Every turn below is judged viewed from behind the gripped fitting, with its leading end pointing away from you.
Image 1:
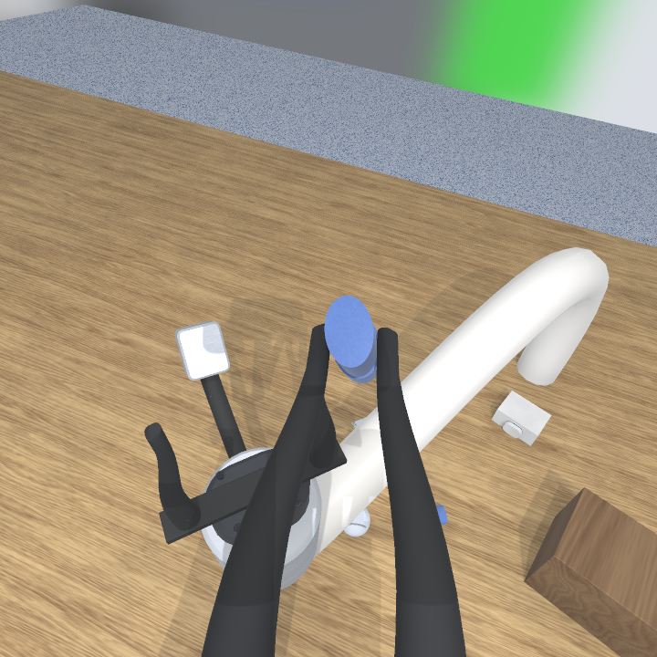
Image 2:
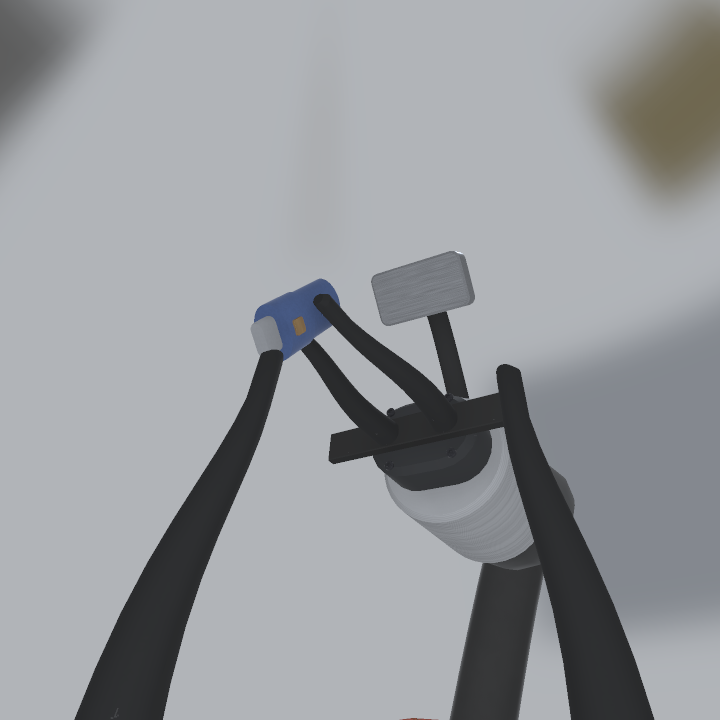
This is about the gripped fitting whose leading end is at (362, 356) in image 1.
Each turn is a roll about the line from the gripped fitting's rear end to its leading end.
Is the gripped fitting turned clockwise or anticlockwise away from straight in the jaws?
anticlockwise
